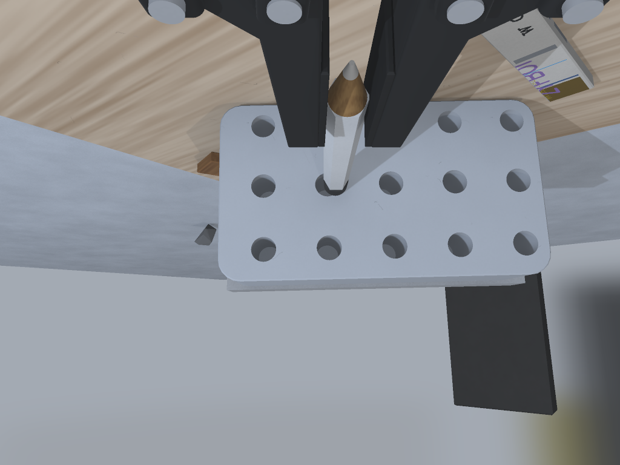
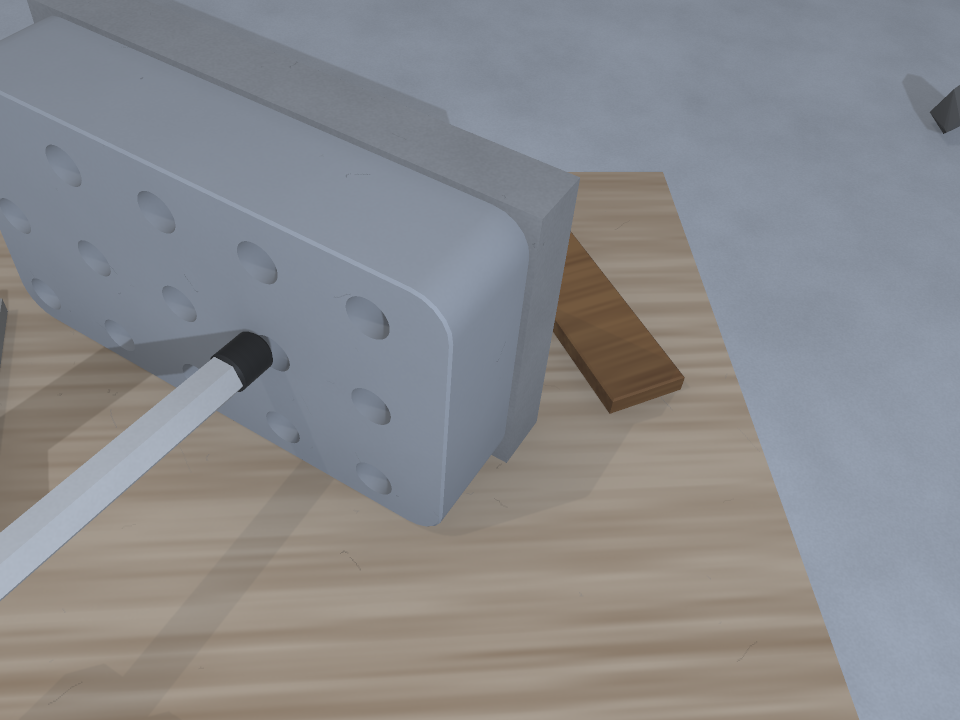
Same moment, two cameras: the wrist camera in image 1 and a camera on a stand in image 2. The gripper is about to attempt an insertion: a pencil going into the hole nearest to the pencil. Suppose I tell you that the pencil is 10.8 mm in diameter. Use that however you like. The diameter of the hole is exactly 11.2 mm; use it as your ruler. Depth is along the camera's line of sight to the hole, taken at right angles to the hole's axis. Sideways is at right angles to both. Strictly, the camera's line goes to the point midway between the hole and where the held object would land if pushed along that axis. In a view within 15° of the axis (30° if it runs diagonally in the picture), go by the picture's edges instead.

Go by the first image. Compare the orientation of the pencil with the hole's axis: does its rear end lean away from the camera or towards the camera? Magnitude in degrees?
towards, 6°
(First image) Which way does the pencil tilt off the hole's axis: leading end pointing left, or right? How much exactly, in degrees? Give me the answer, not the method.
right, 1°
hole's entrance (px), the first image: [327, 184]
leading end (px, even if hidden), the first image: [335, 184]
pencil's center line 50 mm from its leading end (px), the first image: [339, 156]
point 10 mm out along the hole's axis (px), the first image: [328, 177]
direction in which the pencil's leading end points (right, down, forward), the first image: [0.02, 0.09, 1.00]
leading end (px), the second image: [257, 347]
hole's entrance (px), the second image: [271, 353]
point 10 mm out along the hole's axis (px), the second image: [243, 379]
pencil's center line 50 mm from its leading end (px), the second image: [100, 481]
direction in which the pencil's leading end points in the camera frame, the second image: [0.49, -0.56, 0.67]
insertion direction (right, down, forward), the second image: [0.52, -0.62, 0.59]
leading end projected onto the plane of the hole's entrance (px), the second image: [259, 346]
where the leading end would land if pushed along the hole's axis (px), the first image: [335, 184]
